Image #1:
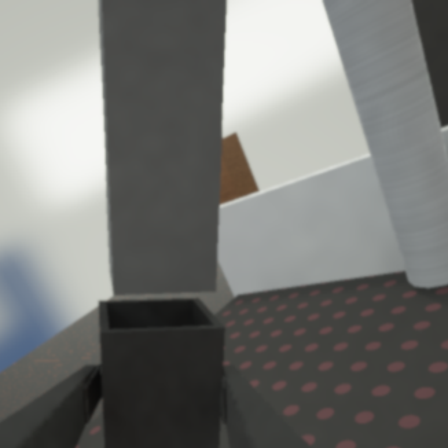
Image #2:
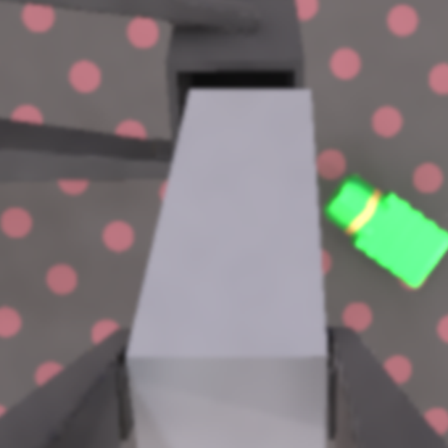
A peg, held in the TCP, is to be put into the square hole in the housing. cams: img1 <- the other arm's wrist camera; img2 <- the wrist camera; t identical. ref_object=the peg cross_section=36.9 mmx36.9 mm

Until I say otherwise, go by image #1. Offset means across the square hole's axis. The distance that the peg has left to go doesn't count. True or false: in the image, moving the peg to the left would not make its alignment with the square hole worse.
True

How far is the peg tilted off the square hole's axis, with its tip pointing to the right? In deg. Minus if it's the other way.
0

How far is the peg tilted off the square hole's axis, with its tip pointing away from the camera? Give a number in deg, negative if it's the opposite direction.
2

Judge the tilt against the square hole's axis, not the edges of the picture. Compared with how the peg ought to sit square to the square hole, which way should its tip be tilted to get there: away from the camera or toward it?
Toward it

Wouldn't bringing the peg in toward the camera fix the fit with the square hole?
Yes

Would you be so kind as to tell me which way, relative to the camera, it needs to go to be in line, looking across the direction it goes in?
Toward the camera
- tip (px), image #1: [158, 280]
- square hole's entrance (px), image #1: [156, 312]
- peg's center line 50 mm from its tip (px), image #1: [158, 143]
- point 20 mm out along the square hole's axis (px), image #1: [156, 261]
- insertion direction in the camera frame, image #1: [-0.02, 0.95, 0.31]
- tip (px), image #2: [251, 144]
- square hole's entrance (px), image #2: [237, 124]
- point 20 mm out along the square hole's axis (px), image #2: [236, 152]
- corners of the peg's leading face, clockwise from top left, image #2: [190, 89], [310, 89], [309, 196], [196, 196]
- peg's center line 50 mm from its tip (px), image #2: [245, 224]
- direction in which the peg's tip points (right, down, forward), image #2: [0.00, -0.54, 0.84]
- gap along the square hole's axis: 12 mm
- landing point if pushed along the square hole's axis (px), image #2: [251, 129]
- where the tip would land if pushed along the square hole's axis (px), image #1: [158, 309]
